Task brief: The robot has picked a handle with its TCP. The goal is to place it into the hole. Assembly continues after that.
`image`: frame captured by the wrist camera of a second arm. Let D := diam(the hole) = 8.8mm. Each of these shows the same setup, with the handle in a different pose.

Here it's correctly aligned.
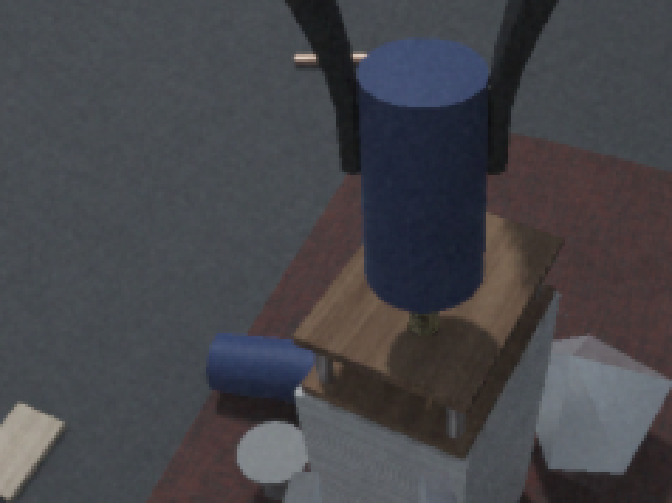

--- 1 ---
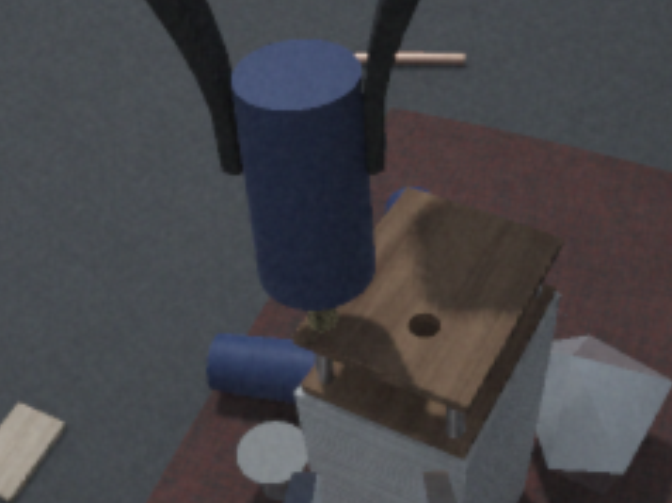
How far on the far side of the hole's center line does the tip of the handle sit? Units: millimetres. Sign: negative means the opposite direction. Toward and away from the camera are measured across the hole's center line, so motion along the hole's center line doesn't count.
4
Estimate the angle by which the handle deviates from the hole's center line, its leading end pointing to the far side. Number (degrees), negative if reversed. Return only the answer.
1
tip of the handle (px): (323, 321)
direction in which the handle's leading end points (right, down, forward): [0.03, 0.56, 0.83]

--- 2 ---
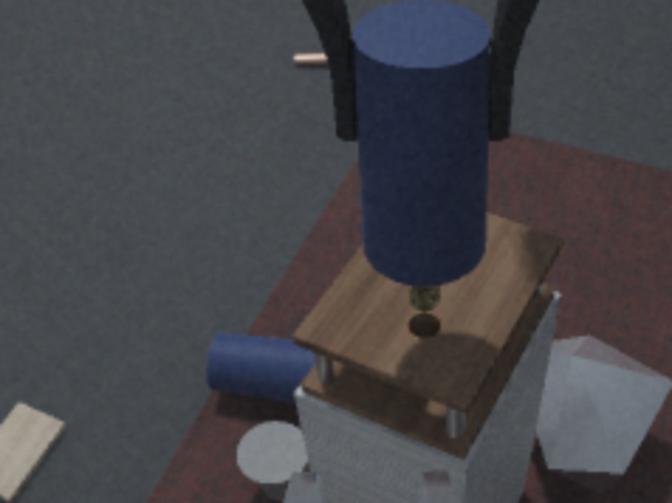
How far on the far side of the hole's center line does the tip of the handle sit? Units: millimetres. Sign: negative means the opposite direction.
0
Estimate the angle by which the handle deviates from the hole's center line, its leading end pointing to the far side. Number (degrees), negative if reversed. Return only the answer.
0
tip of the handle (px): (424, 301)
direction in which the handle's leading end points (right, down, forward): [0.05, 0.57, 0.82]

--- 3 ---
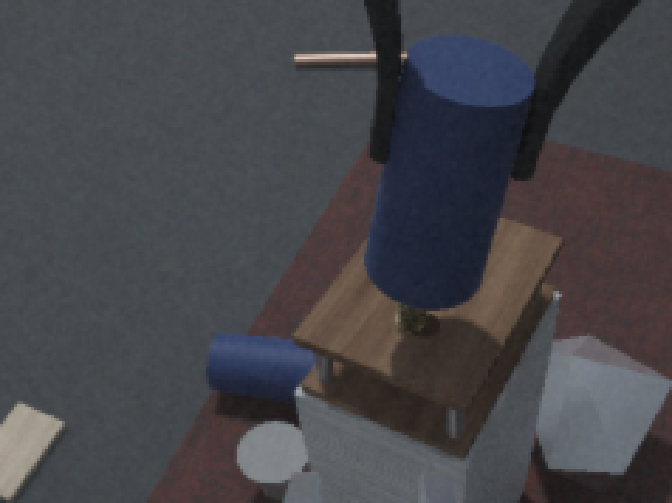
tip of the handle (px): (410, 321)
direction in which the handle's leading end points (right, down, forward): [-0.12, 0.57, 0.81]

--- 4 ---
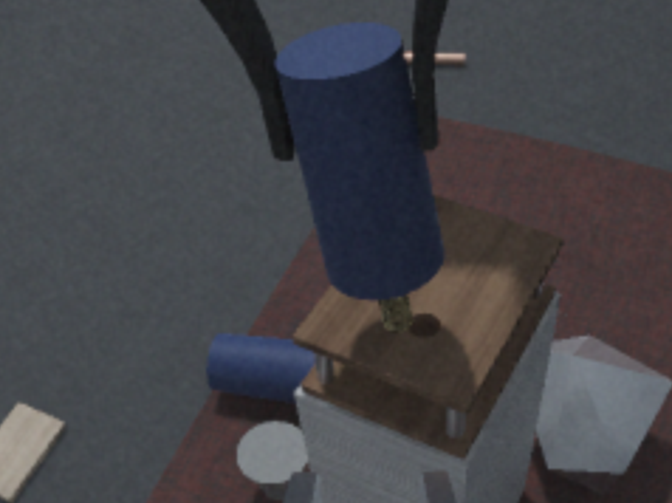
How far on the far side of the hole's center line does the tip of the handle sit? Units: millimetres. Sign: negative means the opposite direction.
-1
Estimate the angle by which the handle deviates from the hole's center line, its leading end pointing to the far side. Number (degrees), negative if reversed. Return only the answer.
-6
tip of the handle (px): (398, 323)
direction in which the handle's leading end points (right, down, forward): [0.18, 0.65, 0.74]

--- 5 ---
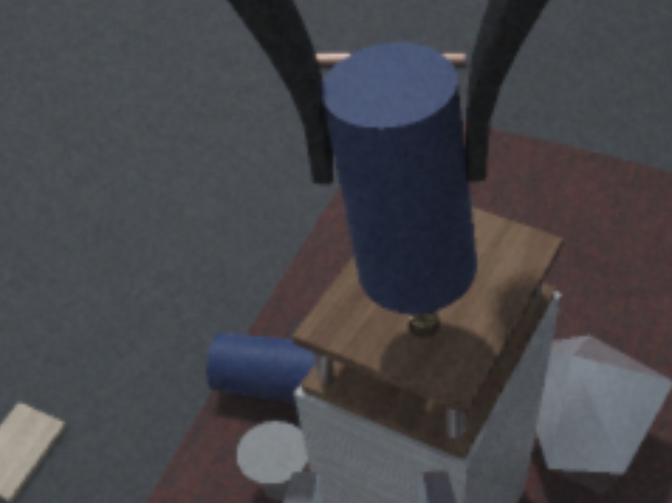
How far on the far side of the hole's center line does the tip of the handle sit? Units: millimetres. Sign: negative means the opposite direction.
1
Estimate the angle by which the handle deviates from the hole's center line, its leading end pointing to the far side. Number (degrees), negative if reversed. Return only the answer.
6
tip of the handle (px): (424, 316)
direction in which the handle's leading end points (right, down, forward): [0.14, 0.49, 0.86]

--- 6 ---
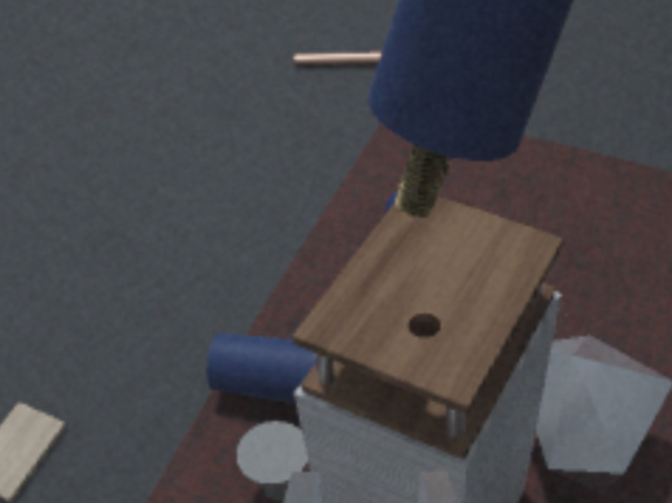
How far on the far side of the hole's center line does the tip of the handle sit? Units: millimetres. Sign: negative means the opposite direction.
-20
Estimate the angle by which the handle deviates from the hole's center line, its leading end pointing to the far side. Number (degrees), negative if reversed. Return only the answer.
-7
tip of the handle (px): (413, 206)
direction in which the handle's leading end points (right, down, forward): [-0.24, 0.65, 0.72]

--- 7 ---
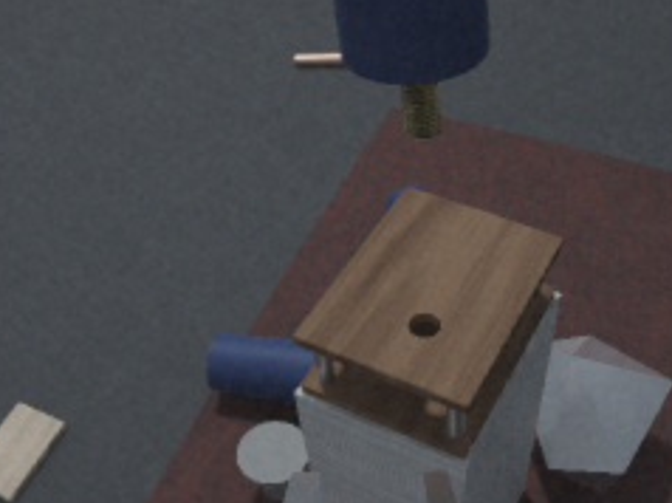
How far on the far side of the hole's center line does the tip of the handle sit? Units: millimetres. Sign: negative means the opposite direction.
0
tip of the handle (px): (423, 130)
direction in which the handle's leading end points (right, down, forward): [0.12, 0.57, 0.81]
